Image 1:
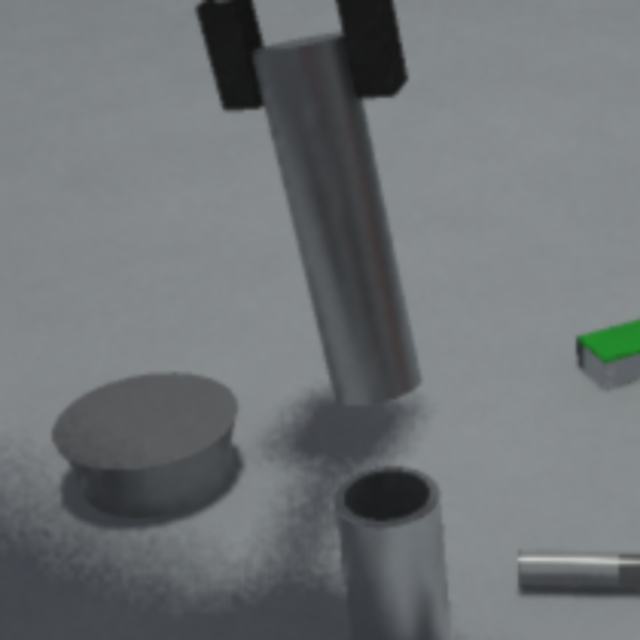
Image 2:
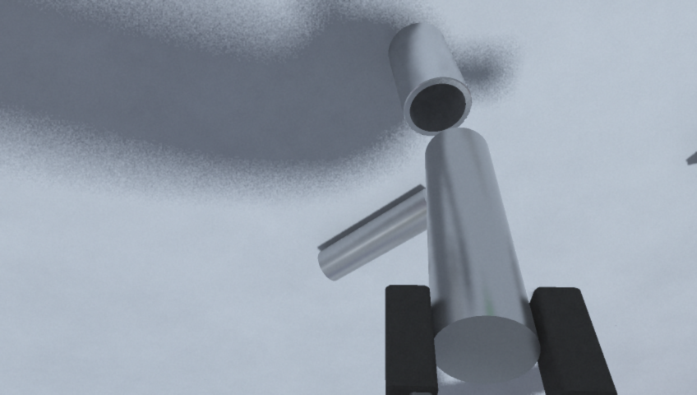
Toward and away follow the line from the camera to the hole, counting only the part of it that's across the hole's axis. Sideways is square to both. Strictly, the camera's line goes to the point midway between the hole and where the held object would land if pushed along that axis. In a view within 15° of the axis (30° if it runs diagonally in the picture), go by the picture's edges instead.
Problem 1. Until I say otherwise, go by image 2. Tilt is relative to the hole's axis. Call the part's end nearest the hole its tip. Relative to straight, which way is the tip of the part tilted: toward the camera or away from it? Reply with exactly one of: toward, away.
away
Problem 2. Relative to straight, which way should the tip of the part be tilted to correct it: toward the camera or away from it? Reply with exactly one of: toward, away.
toward
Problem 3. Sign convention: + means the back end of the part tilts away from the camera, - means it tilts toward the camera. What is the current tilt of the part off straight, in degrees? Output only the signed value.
-12
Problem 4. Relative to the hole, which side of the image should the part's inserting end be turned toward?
Left
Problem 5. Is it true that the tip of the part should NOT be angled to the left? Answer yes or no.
no
